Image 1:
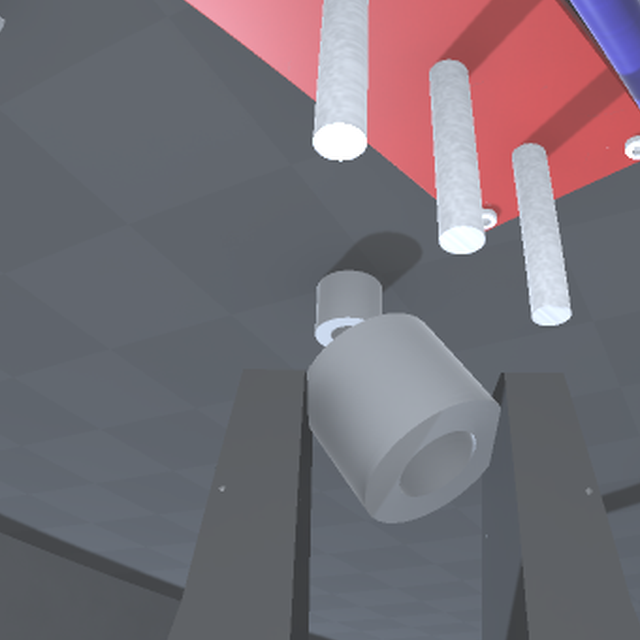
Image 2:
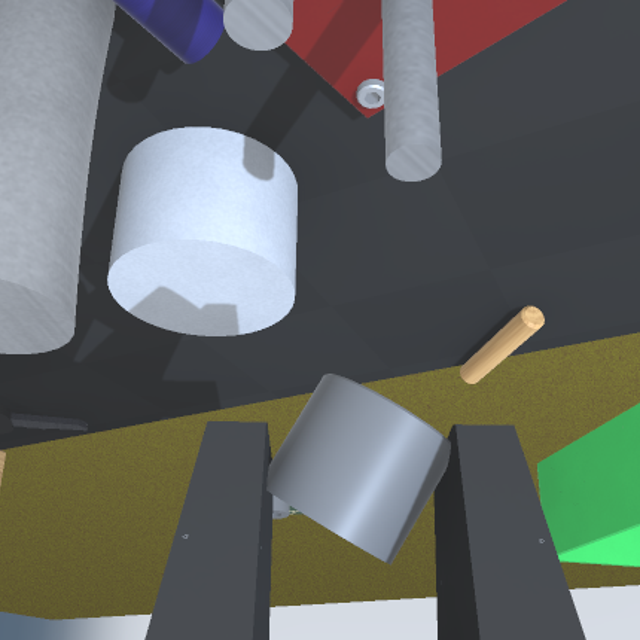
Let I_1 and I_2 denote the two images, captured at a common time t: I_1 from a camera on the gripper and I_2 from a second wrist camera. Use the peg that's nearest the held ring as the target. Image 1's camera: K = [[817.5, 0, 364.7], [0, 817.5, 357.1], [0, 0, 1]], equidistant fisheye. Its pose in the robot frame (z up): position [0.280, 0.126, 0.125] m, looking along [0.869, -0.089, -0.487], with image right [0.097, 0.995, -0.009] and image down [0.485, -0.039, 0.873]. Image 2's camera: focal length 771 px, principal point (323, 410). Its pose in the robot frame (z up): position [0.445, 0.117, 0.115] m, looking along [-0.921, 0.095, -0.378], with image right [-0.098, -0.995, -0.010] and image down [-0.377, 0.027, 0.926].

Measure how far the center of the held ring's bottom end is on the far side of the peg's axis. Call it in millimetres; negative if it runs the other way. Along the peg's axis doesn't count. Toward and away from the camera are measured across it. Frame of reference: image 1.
+0.1

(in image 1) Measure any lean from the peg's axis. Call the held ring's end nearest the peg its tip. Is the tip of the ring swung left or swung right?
It's swung left.

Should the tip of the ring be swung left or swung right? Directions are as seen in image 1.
It should be swung right.

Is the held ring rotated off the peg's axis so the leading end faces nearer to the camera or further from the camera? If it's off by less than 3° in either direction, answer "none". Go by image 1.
Further

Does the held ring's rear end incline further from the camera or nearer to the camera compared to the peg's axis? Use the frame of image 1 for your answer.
Nearer

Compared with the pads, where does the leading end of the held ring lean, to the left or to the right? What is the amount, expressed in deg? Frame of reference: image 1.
Left, 30°
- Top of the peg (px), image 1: (340, 142)
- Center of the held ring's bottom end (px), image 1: (366, 374)
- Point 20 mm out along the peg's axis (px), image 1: (335, 258)
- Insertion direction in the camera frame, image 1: [0.01, -0.87, 0.49]
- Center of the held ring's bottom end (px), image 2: (390, 412)
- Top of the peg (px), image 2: (413, 163)
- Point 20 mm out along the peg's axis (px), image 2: (419, 293)
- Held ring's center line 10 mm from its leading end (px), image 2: (345, 486)
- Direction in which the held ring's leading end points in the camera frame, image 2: [0.51, -0.85, 0.10]
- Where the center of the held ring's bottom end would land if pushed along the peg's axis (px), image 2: (384, 162)
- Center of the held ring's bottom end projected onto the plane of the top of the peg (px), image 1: (368, 143)
